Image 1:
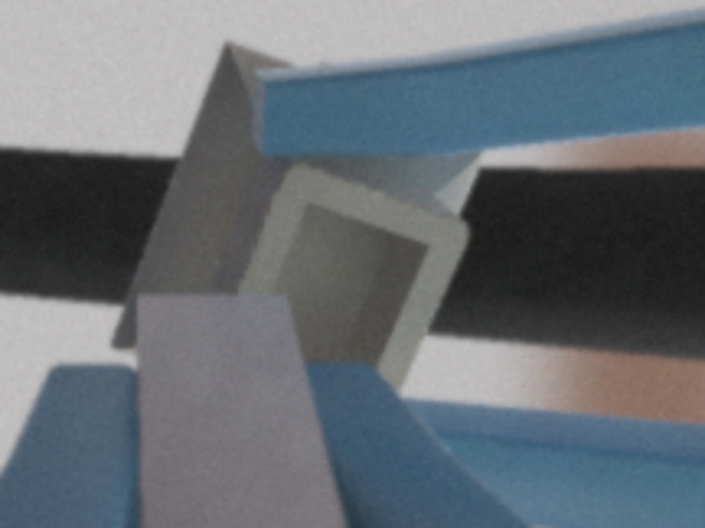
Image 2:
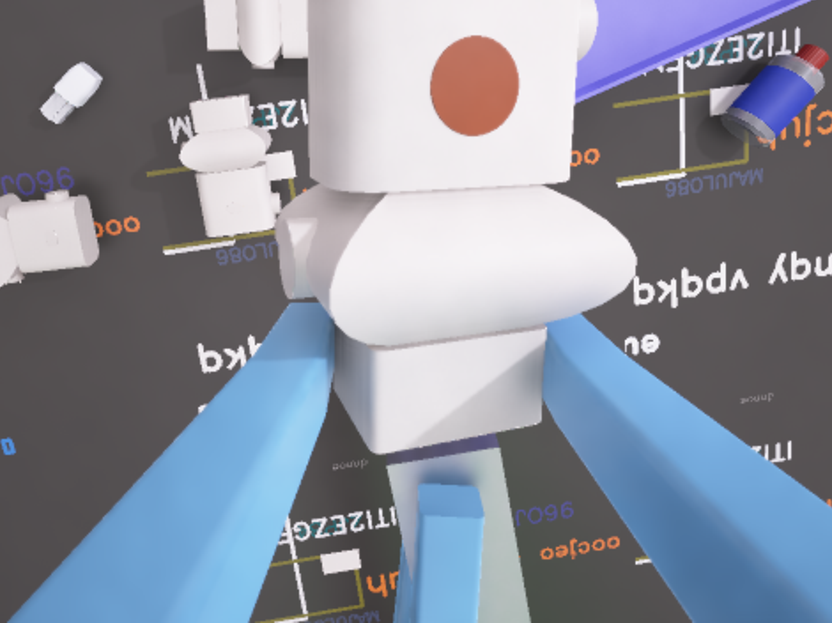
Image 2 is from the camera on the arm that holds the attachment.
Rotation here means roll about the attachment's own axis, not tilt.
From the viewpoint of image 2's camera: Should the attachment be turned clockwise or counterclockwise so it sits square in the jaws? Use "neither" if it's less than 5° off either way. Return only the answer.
clockwise
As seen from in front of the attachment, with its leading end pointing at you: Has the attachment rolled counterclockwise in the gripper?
no
